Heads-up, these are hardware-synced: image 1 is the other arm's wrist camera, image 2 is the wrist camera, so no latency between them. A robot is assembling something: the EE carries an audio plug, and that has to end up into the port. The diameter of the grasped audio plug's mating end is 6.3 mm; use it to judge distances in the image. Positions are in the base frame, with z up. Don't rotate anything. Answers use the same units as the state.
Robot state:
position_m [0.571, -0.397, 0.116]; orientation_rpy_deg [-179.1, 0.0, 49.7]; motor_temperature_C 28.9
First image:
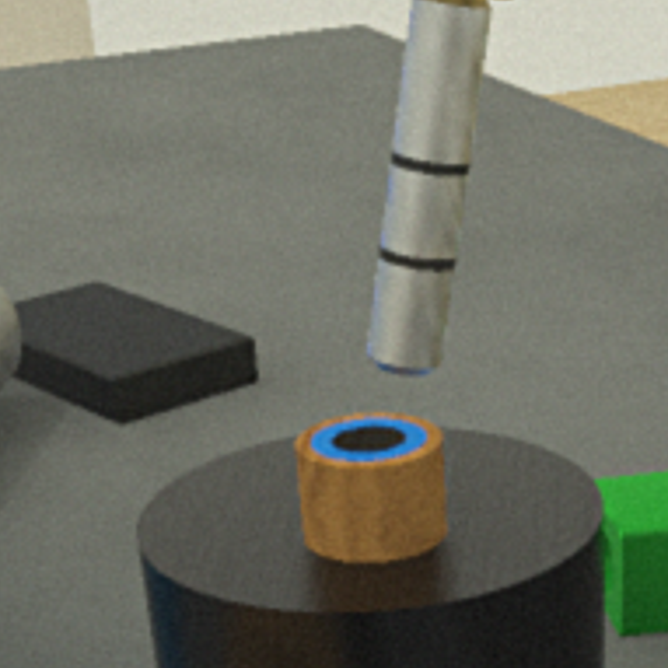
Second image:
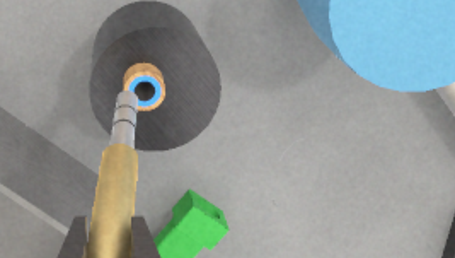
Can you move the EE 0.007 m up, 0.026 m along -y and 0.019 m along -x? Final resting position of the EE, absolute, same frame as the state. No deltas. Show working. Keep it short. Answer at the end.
Now at [0.571, -0.397, 0.116]
Move by [-0.019, -0.026, 0.007]
x: 0.571 - 0.019 = 0.552
y: -0.397 - 0.026 = -0.423
z: 0.116 + 0.007 = 0.123
Answer: [0.552, -0.423, 0.123]
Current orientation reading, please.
[-179.1, 0.0, 49.7]
